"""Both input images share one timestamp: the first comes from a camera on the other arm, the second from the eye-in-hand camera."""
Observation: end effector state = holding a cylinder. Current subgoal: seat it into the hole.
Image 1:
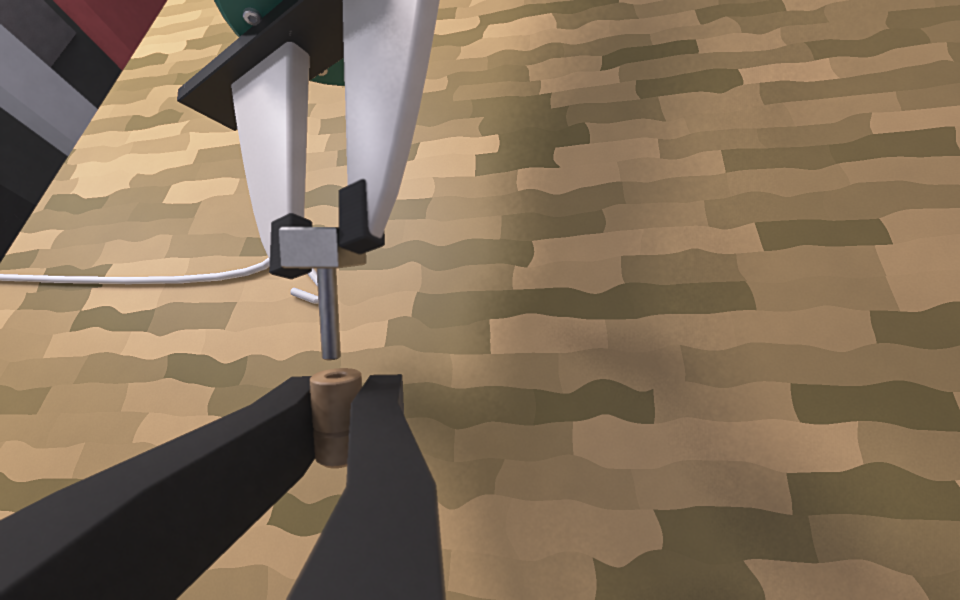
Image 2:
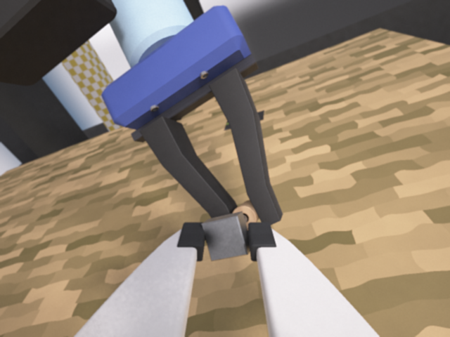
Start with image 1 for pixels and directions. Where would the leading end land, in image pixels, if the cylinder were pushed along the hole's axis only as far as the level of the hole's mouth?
(332, 375)
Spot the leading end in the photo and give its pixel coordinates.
(331, 358)
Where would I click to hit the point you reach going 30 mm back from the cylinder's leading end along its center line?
(325, 244)
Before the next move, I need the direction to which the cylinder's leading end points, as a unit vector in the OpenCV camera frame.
[0.01, 0.99, 0.14]
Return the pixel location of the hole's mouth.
(336, 375)
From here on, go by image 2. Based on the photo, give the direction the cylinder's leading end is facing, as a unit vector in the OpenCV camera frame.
[0.27, -0.05, 0.96]
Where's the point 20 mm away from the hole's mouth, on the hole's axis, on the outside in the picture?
(234, 228)
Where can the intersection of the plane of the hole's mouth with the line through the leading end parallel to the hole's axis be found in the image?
(244, 217)
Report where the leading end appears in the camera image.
(242, 219)
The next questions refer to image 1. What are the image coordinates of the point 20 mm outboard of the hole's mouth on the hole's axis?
(331, 301)
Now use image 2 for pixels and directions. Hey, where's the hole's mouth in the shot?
(243, 218)
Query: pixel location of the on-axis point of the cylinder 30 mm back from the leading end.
(226, 236)
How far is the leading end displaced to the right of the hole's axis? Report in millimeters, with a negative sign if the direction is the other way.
+0.6
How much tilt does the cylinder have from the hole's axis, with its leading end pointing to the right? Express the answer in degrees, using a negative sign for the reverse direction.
0
